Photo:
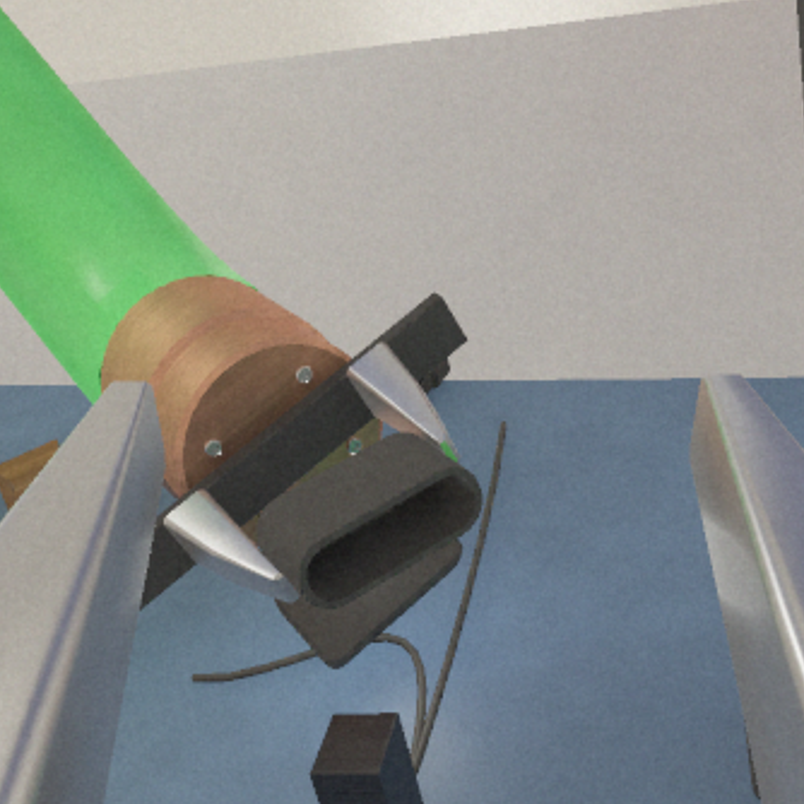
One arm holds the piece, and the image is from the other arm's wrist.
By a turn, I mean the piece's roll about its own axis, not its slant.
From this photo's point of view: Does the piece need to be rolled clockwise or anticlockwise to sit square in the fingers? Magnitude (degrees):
12° anticlockwise
